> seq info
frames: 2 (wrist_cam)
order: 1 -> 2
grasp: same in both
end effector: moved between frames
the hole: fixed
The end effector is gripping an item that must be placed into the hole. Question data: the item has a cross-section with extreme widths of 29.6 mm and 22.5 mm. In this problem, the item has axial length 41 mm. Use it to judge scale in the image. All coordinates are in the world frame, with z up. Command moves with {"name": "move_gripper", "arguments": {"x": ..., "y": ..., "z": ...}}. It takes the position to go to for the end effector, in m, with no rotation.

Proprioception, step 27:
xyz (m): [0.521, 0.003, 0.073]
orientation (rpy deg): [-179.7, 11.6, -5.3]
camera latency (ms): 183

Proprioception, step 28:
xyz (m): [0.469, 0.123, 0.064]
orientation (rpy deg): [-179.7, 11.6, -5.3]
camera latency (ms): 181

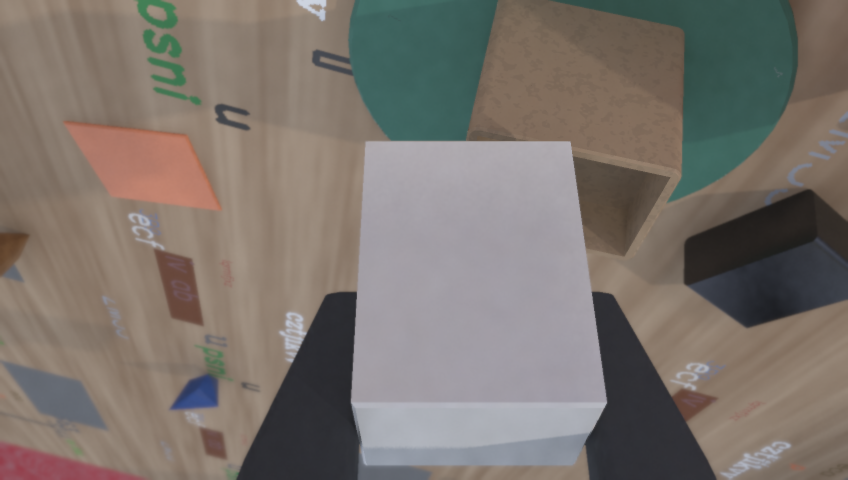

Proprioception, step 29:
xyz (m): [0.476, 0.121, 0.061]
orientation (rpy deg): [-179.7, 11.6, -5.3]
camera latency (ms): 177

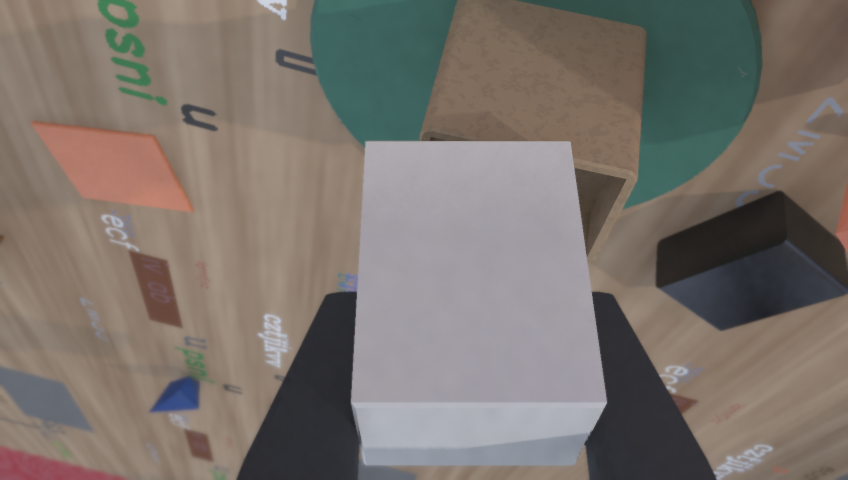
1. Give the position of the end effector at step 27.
[0.521, 0.003, 0.073]

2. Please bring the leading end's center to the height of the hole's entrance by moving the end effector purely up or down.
{"name": "move_gripper", "arguments": {"x": 0.476, "y": 0.121, "z": 0.057}}
